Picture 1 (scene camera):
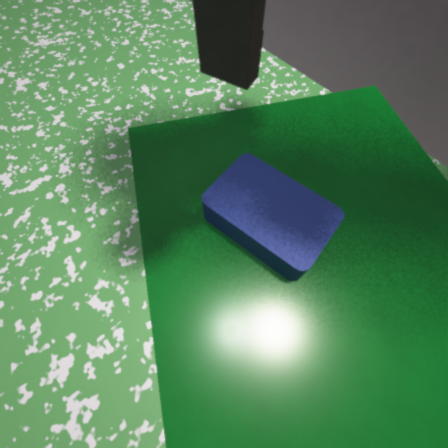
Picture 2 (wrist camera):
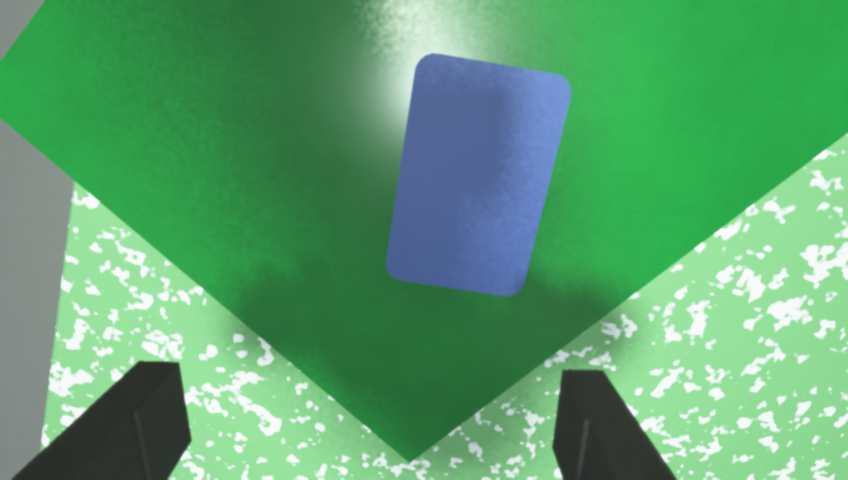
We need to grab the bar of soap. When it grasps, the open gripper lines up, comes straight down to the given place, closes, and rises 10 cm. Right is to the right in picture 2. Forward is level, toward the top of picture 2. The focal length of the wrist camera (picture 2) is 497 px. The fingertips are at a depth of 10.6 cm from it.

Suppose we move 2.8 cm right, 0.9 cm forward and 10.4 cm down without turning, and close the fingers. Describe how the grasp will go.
It's held firmly, and lifts cleanly.

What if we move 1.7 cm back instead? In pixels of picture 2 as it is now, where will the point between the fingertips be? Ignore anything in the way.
(374, 469)

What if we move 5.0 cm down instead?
(387, 301)

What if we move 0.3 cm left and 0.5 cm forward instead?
(354, 384)

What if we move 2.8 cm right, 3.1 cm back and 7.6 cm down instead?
(469, 345)

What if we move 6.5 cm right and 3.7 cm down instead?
(613, 322)

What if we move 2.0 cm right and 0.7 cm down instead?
(462, 385)

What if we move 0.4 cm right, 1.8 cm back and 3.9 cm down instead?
(400, 373)
